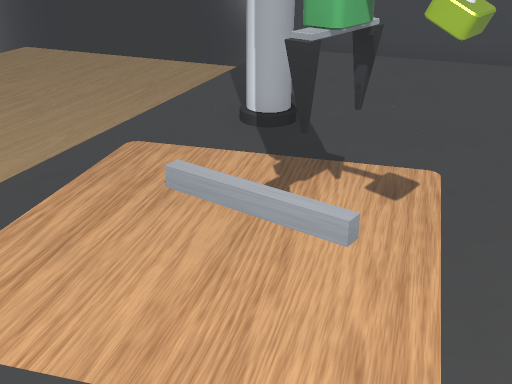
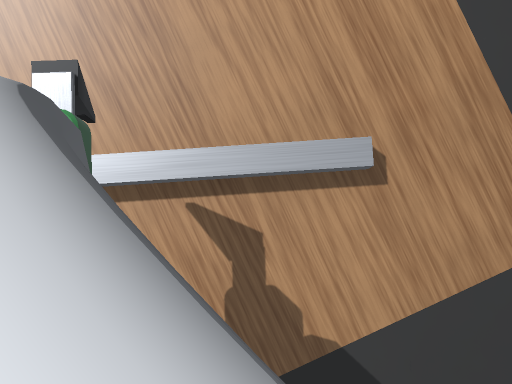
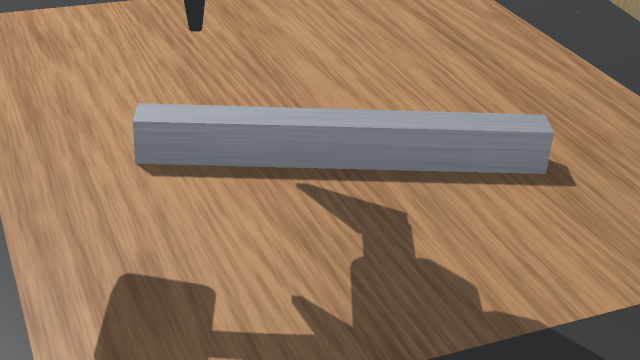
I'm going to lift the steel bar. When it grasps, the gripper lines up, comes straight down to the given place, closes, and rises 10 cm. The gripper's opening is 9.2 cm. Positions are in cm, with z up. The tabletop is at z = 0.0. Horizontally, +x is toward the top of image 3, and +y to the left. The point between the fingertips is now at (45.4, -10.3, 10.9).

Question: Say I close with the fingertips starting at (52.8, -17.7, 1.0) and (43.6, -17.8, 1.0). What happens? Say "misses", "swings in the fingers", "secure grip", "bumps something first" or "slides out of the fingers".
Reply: secure grip
